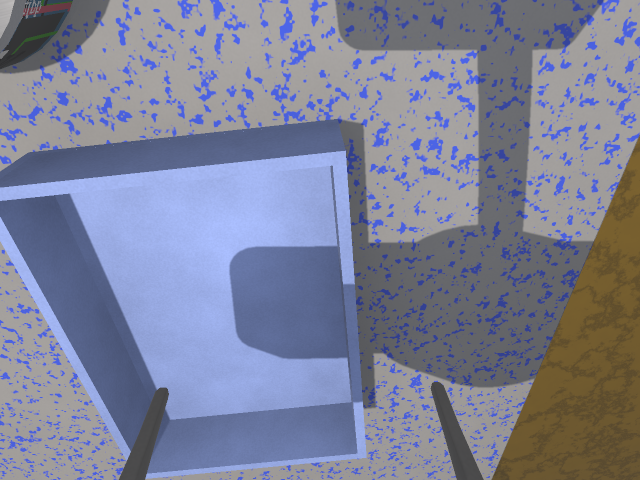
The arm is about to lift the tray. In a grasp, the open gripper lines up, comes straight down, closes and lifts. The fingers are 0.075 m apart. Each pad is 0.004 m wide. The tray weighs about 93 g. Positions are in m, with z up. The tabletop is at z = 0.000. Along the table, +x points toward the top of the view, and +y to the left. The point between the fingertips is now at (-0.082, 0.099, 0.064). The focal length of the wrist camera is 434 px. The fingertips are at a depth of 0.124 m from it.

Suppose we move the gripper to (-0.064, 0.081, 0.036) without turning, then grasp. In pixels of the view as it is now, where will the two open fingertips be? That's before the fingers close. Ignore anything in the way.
(238, 278) and (472, 276)

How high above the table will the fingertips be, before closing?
0.036 m

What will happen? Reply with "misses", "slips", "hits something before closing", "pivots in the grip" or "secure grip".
misses

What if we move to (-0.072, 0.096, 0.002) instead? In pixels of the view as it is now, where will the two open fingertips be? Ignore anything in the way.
(212, 243) and (402, 242)

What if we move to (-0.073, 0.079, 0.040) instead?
(245, 309) and (475, 306)
